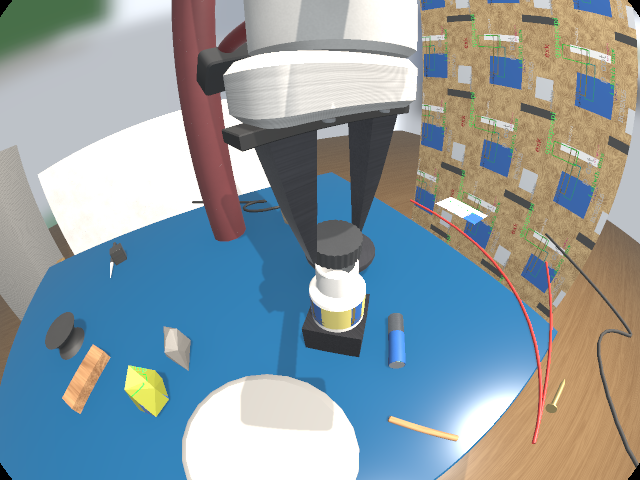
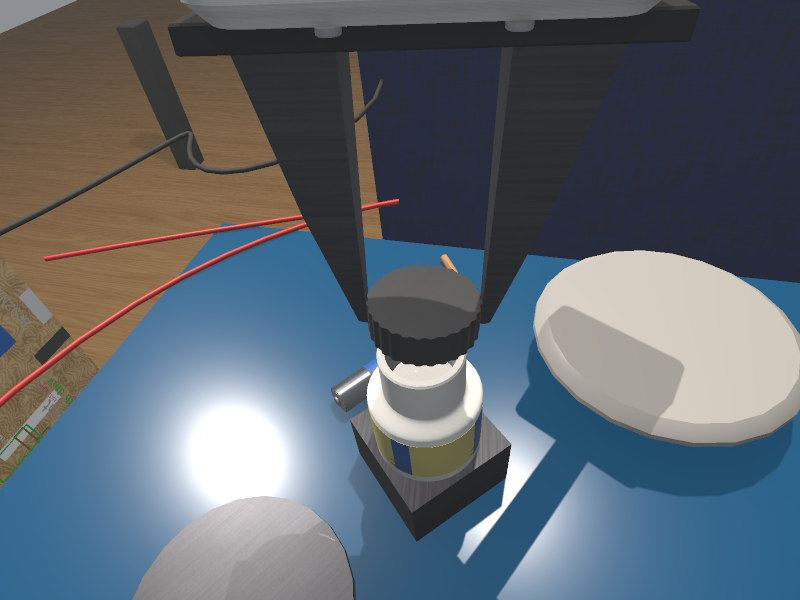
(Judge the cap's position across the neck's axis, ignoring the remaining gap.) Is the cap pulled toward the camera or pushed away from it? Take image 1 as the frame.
pulled

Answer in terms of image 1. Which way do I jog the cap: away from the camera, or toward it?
away

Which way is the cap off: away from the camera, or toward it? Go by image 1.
toward

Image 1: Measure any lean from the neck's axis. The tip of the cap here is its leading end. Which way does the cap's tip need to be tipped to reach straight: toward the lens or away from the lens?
Toward the lens, by 6°.

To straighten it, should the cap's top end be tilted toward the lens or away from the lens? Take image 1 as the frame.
Away from the lens, 6 degrees.

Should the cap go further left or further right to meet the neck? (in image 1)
right

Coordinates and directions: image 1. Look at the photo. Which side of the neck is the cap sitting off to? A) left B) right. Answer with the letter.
A
